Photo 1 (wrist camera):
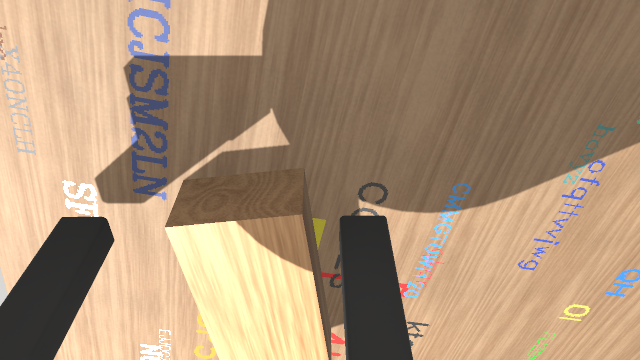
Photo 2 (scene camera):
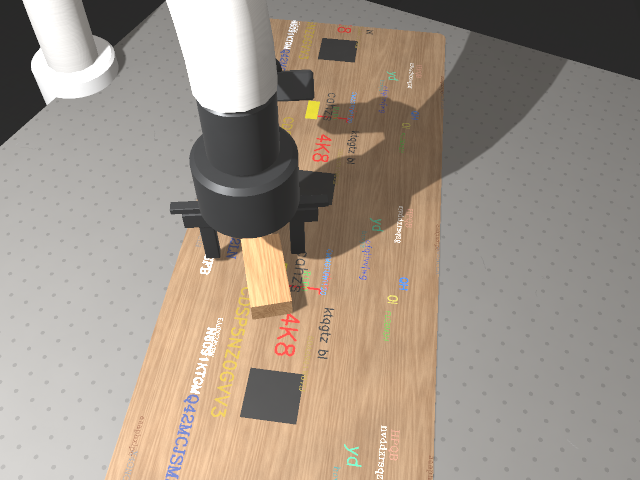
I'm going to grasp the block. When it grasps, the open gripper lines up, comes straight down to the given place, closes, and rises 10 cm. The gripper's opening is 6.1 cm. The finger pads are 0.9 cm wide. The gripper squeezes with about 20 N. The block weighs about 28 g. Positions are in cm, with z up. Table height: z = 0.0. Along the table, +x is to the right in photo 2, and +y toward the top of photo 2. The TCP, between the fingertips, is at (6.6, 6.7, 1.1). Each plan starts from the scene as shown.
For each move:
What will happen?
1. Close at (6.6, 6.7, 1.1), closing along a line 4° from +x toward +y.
It's held firmly, and lifts cleanly.
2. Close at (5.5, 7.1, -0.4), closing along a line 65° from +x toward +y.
A finger hits the table on the way in.
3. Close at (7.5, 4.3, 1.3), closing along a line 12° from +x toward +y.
It's held firmly, and lifts cleanly.
